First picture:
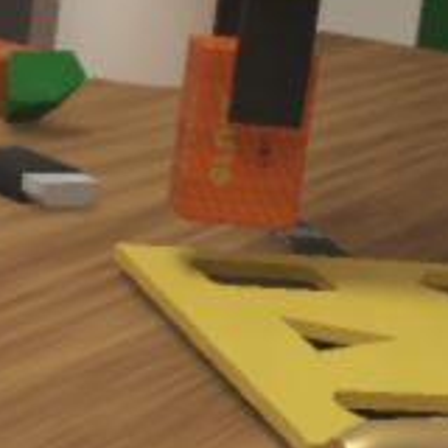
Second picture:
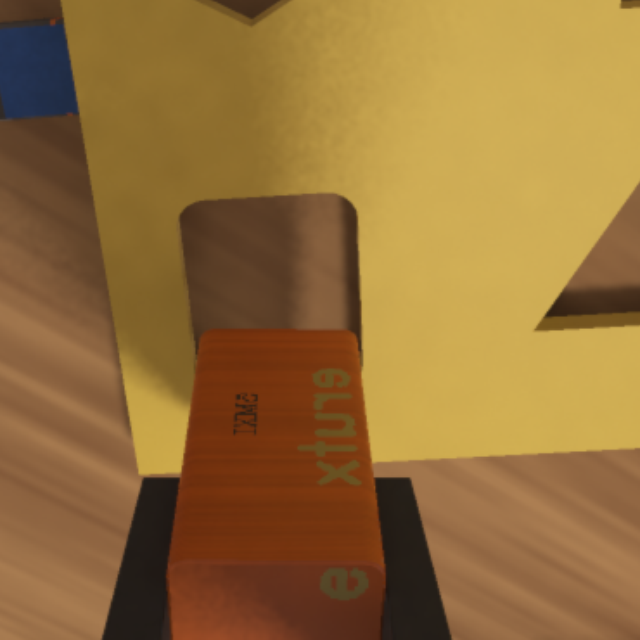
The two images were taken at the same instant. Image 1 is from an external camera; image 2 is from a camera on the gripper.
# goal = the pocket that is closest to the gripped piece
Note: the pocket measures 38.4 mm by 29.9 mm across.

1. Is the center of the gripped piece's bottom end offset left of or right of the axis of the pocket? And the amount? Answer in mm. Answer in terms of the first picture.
11.4 mm left
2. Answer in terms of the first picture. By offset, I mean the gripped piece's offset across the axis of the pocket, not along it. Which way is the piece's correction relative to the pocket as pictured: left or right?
Right
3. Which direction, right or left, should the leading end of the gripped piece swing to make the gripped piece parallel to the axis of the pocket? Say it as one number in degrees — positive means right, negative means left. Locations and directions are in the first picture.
0
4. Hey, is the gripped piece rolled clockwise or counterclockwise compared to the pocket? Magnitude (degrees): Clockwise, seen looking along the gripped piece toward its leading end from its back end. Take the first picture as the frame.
4° clockwise
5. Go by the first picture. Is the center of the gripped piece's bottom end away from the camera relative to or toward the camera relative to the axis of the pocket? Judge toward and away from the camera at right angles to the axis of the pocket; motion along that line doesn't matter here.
toward
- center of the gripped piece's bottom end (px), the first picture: (230, 216)
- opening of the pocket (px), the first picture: (263, 275)
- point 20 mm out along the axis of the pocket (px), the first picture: (272, 206)
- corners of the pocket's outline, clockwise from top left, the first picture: (184, 258), (310, 265), (343, 292), (212, 284)
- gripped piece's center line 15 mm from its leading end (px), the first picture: (237, 163)
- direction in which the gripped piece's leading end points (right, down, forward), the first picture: [-0.13, 0.98, 0.17]
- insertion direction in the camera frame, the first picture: [-0.13, 0.97, 0.18]
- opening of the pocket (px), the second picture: (273, 298)
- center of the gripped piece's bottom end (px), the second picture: (278, 415)
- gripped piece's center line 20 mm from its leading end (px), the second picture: (277, 500)
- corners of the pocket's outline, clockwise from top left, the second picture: (173, 202), (357, 190), (364, 386), (197, 395)
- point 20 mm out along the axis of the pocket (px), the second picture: (272, 365)
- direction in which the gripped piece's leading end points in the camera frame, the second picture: [0.01, -0.44, 0.90]
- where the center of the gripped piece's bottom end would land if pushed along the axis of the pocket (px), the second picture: (278, 357)
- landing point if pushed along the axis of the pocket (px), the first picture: (222, 272)
